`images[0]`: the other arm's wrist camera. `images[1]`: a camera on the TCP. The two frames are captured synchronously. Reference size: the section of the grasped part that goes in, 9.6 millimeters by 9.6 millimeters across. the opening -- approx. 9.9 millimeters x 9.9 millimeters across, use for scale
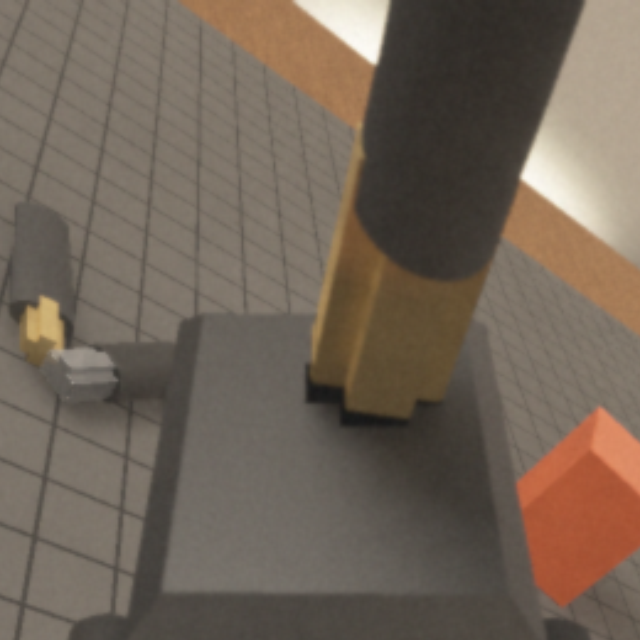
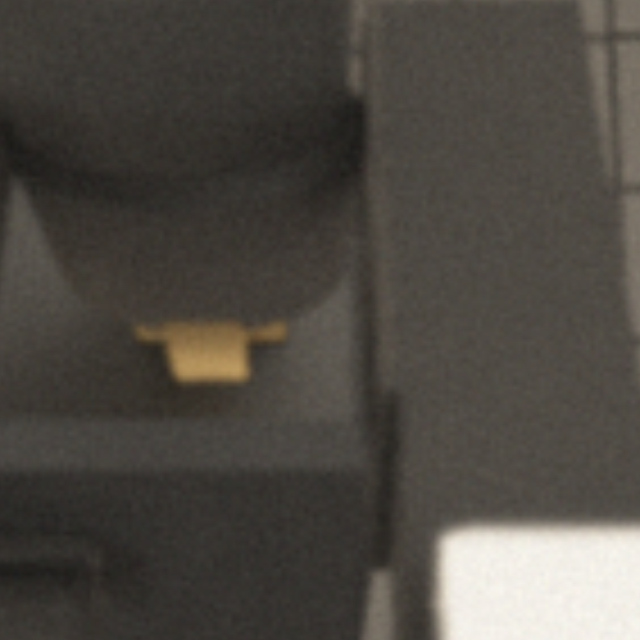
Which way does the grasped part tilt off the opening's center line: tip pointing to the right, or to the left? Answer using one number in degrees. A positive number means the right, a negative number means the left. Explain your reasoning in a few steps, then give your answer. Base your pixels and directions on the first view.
Tip at (374, 373)
20 mm back along its center line: (455, 91)
If it were straight, that would be at (393, 82)
The difference has a component of 63.0 px to the right
At about 17.61 px/mm, that's 63.0 / 17.61 = 3.6 mm
Its rear end leans asin(3.6 / 20) = 10° that way, so its tip points to the left
Answer: -10
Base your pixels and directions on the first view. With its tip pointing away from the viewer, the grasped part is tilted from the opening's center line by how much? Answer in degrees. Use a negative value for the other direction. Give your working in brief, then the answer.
If it were straight, the grasped part would be seen about 54° from end-on
It's seen about 54° from end-on
Its rear end leans 54 - 54 = 0°
Answer: 0
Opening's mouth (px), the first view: (372, 383)
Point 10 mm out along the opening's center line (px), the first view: (380, 259)
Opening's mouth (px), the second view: (214, 311)
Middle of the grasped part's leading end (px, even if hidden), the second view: (214, 307)
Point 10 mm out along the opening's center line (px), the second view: (210, 247)
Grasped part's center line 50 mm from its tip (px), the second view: (164, 42)
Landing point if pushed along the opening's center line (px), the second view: (214, 312)
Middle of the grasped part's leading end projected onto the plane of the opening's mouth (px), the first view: (374, 383)
